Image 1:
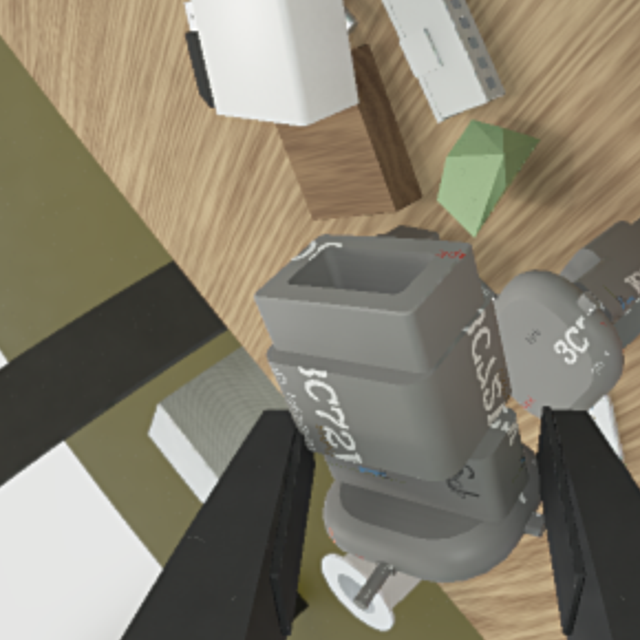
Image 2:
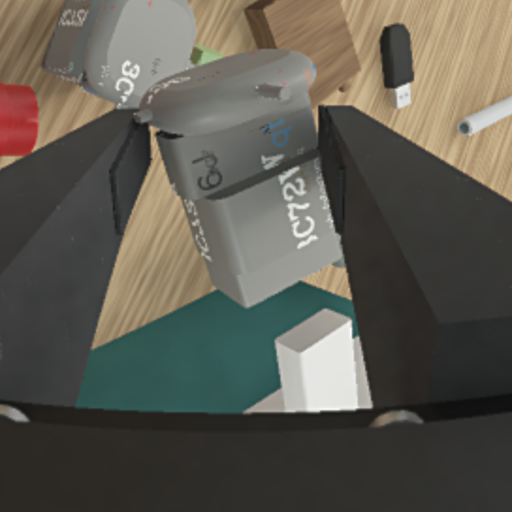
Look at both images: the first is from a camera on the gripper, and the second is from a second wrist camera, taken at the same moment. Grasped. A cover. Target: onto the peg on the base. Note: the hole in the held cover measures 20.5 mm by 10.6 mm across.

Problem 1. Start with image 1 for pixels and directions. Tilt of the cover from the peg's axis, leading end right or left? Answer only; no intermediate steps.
Left
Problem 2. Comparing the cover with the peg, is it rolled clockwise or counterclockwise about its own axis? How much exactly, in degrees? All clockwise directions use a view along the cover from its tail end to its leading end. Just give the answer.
Clockwise, 11 deg
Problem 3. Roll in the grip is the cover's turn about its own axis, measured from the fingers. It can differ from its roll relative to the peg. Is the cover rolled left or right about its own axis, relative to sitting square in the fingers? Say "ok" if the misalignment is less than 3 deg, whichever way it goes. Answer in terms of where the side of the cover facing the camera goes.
Left
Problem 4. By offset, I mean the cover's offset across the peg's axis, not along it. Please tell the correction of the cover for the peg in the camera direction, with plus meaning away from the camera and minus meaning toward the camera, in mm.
+8.4 mm
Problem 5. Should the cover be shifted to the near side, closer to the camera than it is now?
No
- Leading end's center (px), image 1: [359, 268]
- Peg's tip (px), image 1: [285, 107]
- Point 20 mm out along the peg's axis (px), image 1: [310, 232]
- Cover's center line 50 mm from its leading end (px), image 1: [436, 505]
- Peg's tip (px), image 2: [313, 329]
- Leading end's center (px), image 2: [276, 271]
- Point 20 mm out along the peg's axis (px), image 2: [306, 266]
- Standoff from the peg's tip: 23.3 mm
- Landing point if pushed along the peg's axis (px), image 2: [287, 348]
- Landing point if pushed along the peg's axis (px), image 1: [332, 115]
